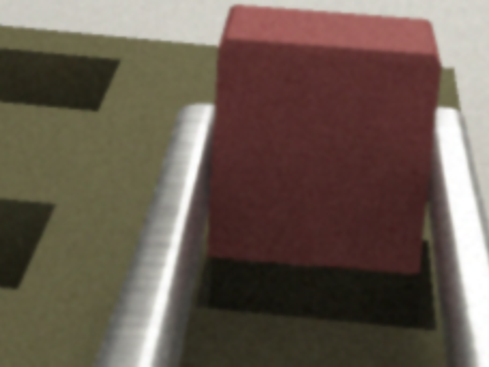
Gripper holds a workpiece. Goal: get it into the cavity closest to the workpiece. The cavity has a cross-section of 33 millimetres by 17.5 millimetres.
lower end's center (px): (313, 239)
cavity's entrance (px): (318, 271)
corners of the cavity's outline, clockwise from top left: (214, 219), (428, 240), (436, 331), (195, 307)
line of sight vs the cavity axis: 47°
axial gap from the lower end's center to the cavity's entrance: 3.4 mm
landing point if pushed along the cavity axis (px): (311, 258)
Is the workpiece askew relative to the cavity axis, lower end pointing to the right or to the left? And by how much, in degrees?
1° right
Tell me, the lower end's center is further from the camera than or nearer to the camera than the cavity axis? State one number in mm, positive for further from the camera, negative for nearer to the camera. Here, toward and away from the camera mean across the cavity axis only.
2.5
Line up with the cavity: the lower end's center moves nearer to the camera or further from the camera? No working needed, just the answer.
nearer
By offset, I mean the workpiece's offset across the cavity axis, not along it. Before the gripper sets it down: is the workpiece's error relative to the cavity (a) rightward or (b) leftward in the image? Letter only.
b
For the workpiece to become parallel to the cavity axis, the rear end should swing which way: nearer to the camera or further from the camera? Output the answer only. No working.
nearer
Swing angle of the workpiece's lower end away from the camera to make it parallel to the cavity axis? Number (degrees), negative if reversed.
7
